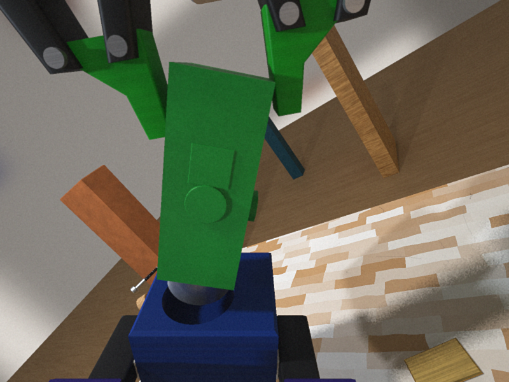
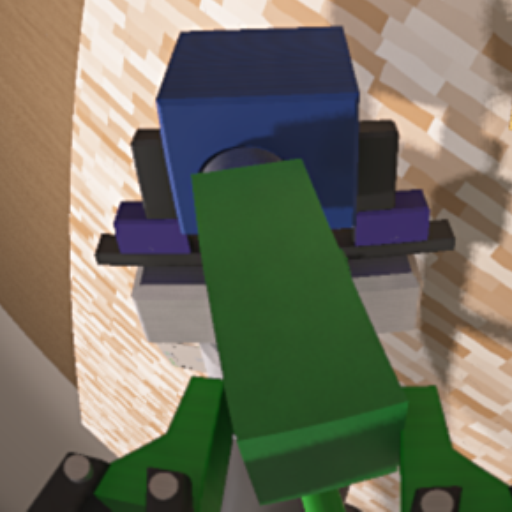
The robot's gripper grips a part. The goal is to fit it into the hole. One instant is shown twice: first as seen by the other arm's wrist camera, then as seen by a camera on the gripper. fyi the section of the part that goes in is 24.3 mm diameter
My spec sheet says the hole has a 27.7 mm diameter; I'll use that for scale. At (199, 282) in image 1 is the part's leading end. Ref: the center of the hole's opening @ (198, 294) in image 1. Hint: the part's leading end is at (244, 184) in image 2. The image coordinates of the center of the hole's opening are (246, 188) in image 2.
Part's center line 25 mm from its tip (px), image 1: (206, 228)
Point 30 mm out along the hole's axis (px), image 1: (191, 228)
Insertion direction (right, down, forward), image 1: [0.00, 0.90, 0.43]
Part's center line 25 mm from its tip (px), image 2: (261, 250)
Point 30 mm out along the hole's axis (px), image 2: (244, 271)
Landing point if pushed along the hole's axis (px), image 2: (245, 178)
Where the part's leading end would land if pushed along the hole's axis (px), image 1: (199, 287)
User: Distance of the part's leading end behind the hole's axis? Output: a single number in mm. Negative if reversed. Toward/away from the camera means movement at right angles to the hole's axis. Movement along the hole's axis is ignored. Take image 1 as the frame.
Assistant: 3
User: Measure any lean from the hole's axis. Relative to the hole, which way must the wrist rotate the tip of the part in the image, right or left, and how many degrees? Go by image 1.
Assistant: Right, 10.5 degrees
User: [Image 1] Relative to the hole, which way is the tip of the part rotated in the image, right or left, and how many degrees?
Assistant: Left, 10.5 degrees
